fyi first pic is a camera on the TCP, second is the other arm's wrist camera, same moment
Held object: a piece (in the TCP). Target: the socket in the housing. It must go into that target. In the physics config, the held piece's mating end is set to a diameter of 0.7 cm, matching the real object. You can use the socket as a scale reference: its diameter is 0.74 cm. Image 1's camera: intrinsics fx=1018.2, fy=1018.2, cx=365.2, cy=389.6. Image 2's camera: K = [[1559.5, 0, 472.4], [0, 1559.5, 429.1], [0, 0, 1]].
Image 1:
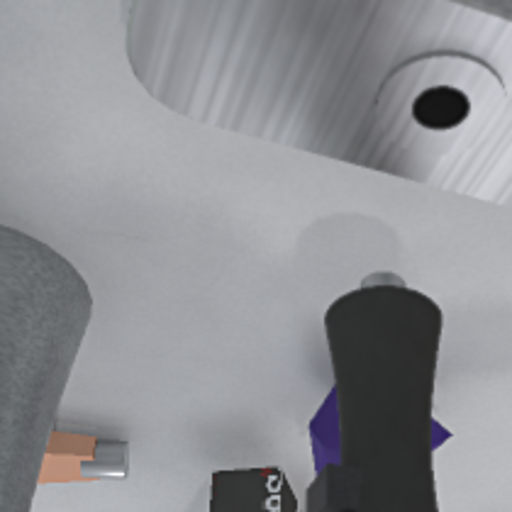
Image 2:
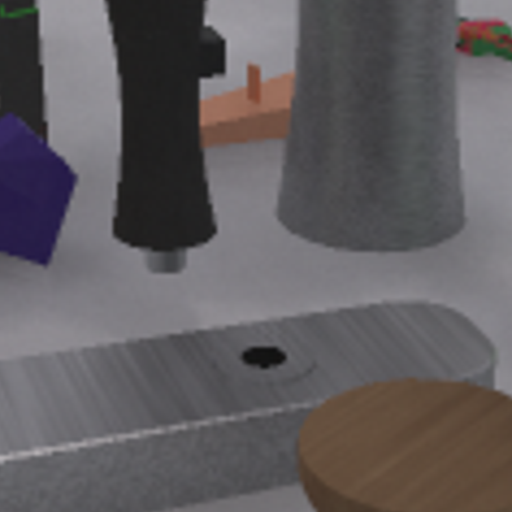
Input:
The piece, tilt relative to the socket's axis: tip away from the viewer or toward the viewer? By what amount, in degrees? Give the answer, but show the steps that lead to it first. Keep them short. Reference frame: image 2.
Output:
If it were straight, the piece would be seen about 65° from end-on
It's seen about 65° from end-on
Its rear end leans 65 - 65 = 0°
Final answer: 0°

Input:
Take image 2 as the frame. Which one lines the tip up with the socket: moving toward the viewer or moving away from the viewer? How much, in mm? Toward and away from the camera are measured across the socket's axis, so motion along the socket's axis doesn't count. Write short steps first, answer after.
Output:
Image 2: tip at [166, 266], socket at [264, 356]
Image 1: tip at [382, 285], socket at [441, 108]
Let g be the gap along the axis, d the offset away from image 2's camera, and s the offset to the right in image 2
s ≈ -15.6 mm
In image 2 it looks 15.6 mm out along the axis: 0.88 g + 0.47 d + 0.02 s = 15.6
In image 1 it looks -10.5 mm across the axis (right is positive): -0.71 d - 0.7 s = -10.5
Solving: g = 2.0 mm, d = 30.2 mm
Final answer: toward, 30.2 mm
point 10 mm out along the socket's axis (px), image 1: [444, 167]
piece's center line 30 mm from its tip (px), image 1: [386, 460]
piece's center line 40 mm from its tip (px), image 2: [157, 37]
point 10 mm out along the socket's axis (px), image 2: [263, 299]
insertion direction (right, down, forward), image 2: [-0.07, 0.86, 0.51]
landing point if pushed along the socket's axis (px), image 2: [166, 275]
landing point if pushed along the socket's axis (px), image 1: [382, 275]

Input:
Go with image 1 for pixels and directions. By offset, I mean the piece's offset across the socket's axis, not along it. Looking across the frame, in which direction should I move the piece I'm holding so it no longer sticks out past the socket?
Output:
To the right.

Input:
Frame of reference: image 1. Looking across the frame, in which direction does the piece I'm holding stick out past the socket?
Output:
To the left.
